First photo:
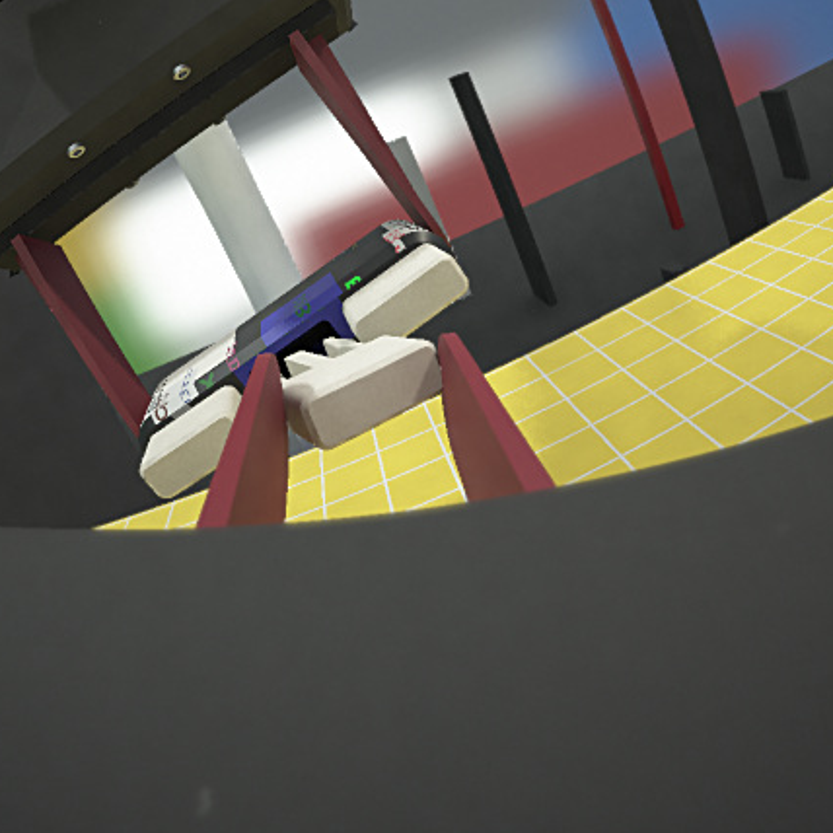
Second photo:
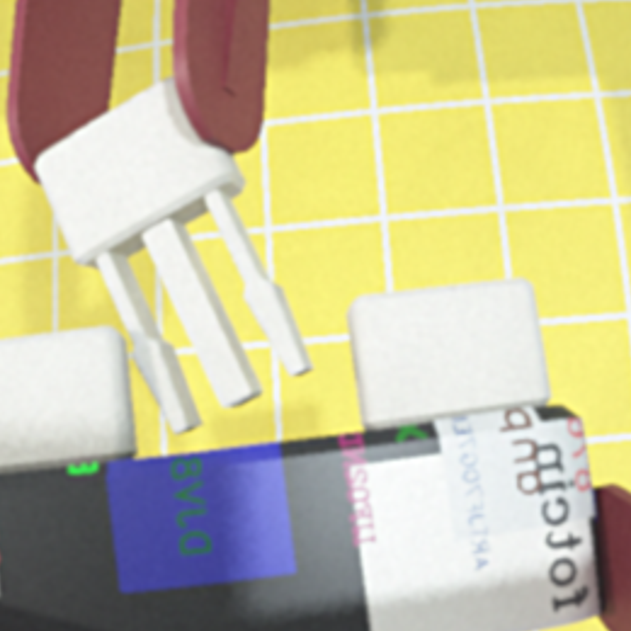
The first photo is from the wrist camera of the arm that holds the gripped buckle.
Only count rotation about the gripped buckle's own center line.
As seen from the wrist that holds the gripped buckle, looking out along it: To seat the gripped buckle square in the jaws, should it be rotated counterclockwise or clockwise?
Clockwise
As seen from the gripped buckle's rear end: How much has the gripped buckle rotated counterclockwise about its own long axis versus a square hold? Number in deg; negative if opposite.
15
